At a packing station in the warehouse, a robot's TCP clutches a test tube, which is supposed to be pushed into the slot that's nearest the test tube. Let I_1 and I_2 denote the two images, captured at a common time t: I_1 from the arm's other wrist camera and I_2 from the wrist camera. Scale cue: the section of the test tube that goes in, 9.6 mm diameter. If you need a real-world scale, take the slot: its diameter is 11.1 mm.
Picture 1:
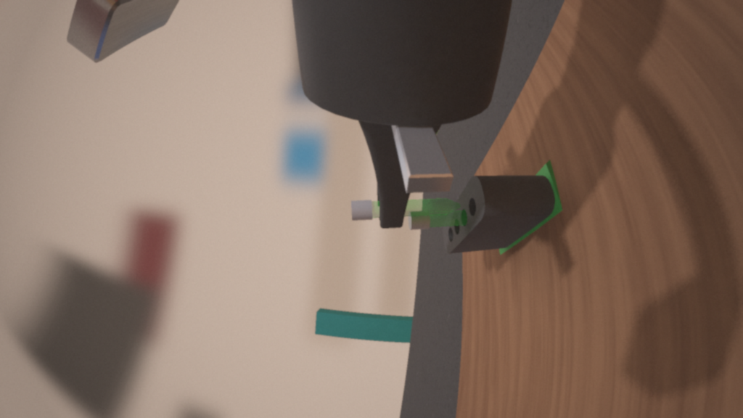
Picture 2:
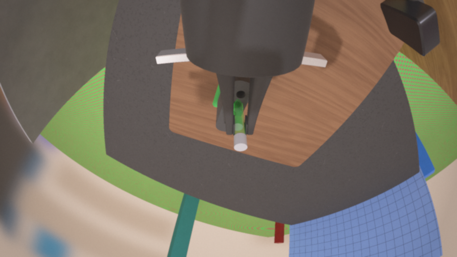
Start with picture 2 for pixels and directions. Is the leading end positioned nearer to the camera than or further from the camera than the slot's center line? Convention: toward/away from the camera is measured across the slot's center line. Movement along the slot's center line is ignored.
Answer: Further
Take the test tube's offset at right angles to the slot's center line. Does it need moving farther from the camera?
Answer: No.
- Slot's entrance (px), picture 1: (472, 206)
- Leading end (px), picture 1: (459, 205)
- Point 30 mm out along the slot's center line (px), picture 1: (424, 209)
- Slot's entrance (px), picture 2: (240, 94)
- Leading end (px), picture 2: (237, 99)
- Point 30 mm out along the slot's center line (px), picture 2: (242, 112)
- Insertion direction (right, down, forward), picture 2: [0.00, -0.75, 0.66]
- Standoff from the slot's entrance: 6.6 mm
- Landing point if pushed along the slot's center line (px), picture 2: (237, 96)
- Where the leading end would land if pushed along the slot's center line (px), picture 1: (469, 205)
